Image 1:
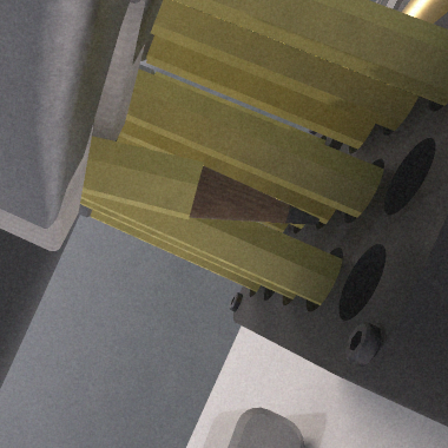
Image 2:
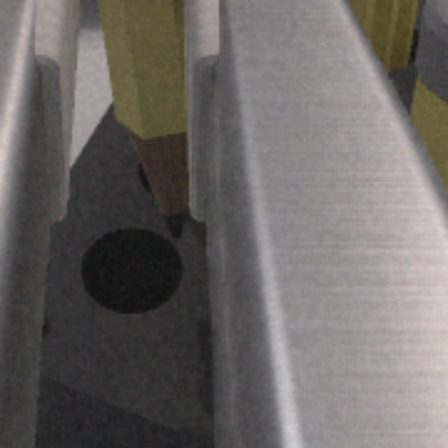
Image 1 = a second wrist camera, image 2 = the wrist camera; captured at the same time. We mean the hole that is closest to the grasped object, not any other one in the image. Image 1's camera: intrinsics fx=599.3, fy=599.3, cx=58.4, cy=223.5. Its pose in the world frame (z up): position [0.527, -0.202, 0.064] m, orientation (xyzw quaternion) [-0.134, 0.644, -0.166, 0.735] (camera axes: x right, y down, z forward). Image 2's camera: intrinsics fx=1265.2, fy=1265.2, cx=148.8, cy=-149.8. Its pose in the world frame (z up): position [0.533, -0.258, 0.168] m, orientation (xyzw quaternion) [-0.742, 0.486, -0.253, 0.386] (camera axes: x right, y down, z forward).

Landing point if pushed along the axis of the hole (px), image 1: (376, 246)
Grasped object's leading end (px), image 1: (318, 221)
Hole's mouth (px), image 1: (361, 282)
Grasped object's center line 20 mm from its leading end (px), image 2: (159, 107)
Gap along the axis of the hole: 9.5 mm
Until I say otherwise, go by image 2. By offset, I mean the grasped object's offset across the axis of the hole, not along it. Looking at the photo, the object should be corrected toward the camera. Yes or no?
No
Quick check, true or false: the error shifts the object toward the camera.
True
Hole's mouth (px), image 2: (131, 269)
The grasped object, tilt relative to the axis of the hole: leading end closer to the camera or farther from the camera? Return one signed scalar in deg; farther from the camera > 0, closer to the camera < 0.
-8
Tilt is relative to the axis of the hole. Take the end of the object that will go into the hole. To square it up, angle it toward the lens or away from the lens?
Away from the lens
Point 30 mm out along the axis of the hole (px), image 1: (182, 203)
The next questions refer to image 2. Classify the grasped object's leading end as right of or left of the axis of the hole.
Right
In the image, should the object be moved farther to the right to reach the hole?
No
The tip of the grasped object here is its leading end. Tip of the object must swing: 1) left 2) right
1
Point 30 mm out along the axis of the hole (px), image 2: (129, 105)
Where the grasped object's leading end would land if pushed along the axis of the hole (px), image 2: (175, 284)
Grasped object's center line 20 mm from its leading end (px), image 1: (193, 190)
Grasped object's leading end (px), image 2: (176, 236)
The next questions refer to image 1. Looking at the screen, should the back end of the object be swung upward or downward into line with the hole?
upward
